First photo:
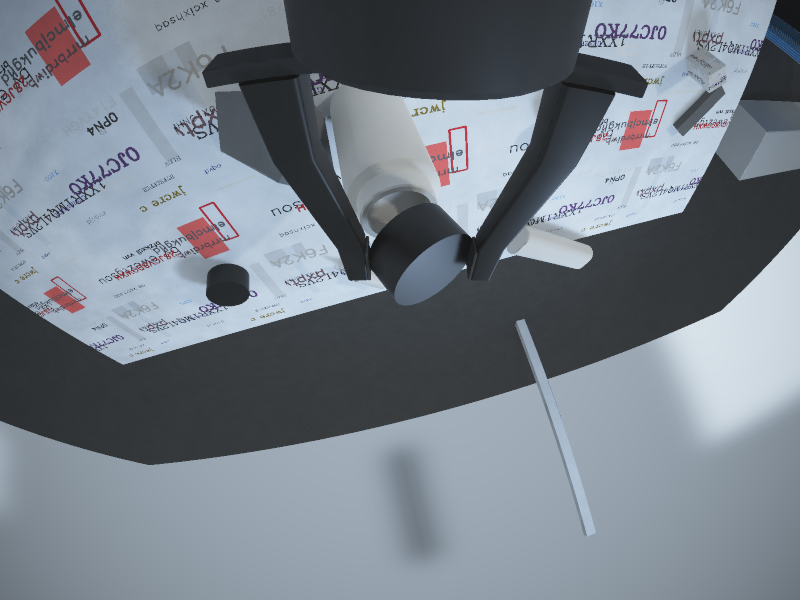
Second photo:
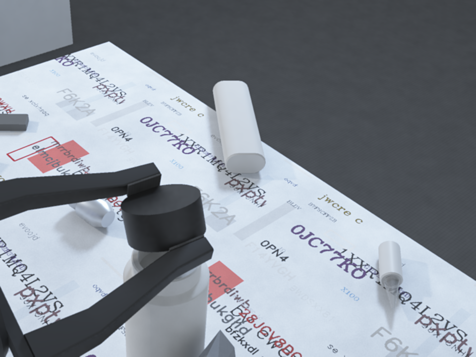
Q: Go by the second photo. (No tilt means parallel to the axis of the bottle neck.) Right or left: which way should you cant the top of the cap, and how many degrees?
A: Right, 10.2 degrees
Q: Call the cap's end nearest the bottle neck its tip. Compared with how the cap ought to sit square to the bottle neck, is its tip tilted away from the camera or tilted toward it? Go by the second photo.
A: Toward it
